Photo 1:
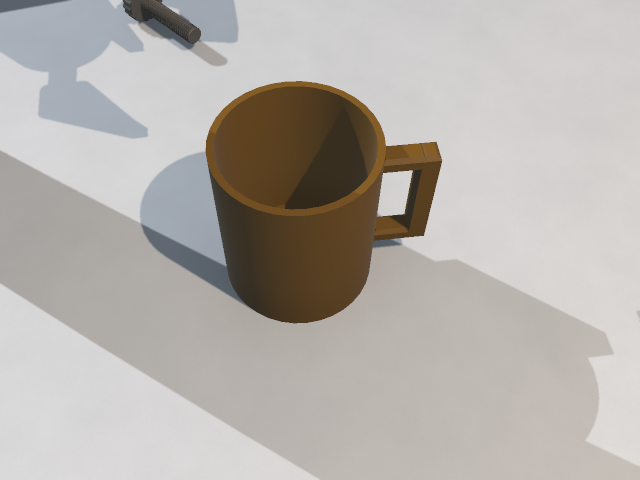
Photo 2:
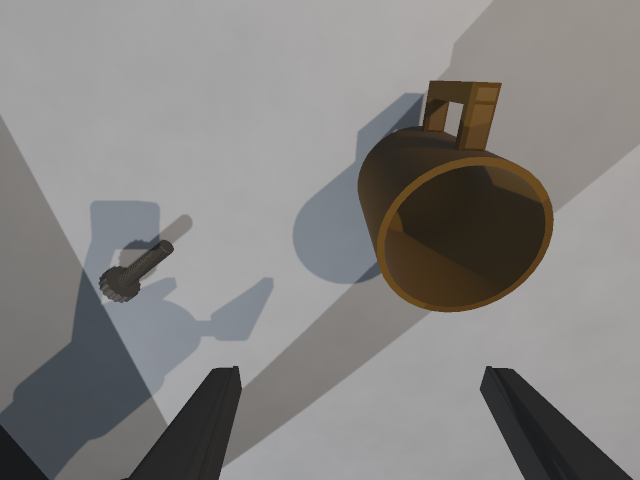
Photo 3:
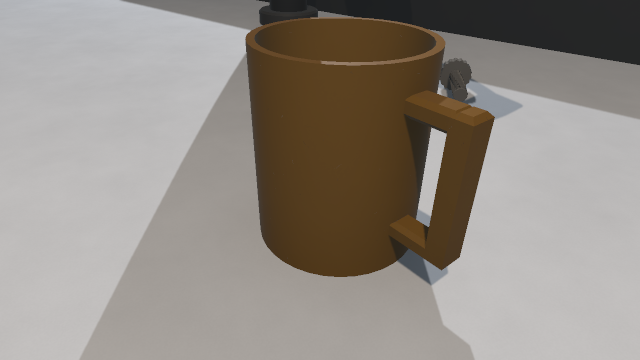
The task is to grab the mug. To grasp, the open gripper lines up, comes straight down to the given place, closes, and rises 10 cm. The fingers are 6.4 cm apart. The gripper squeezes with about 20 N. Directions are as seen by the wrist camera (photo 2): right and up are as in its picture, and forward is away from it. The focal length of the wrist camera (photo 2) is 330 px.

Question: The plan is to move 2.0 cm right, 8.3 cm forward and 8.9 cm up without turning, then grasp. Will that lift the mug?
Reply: No

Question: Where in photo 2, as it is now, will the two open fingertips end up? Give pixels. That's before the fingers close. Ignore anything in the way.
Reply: (318, 138) and (442, 138)

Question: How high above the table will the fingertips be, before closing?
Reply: 5.6 cm
